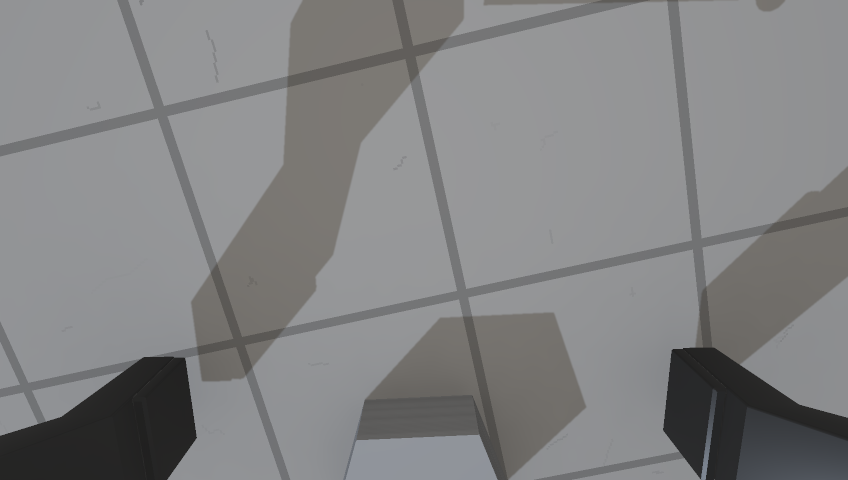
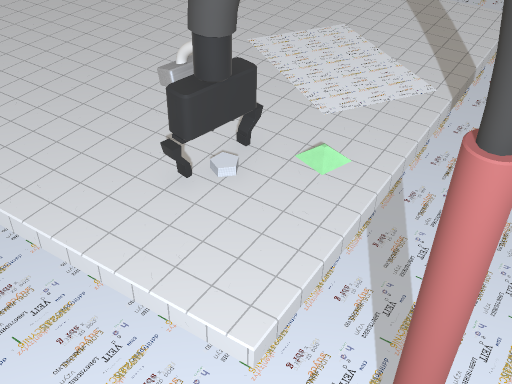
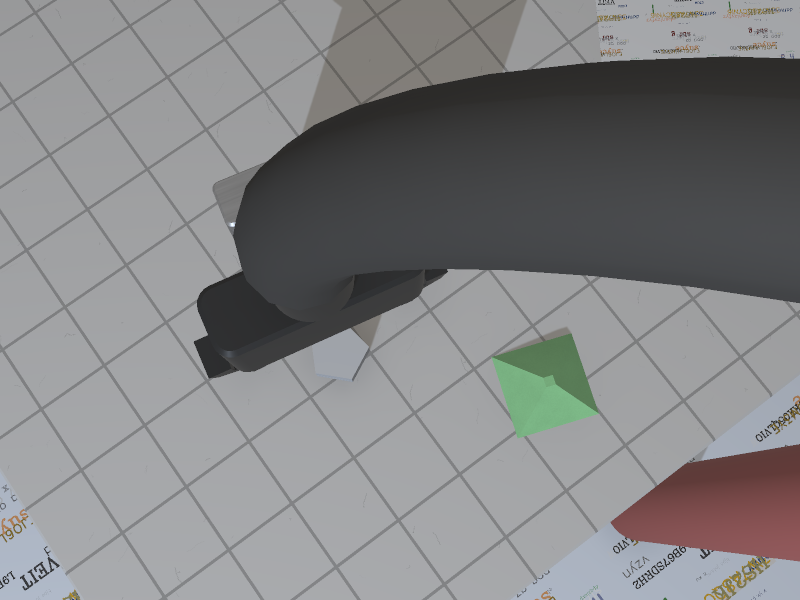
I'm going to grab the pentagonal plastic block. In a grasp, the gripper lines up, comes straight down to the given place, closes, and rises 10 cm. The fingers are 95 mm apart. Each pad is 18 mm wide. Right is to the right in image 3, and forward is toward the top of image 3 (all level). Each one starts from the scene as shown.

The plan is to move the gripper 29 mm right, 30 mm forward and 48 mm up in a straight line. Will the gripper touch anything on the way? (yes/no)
no

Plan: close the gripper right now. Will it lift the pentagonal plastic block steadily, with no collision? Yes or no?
Yes

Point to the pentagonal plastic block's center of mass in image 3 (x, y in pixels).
(338, 353)

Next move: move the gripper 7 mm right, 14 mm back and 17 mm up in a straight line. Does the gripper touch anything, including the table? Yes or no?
No

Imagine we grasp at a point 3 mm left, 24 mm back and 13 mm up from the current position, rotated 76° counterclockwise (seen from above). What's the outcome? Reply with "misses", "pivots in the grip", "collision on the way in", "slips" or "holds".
misses

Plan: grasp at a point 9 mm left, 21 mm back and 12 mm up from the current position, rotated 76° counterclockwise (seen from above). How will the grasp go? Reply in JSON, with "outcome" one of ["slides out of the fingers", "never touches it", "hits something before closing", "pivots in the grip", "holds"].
{"outcome": "never touches it"}

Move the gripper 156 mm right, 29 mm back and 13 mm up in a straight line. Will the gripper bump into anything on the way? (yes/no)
yes

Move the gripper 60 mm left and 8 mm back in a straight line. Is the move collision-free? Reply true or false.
true
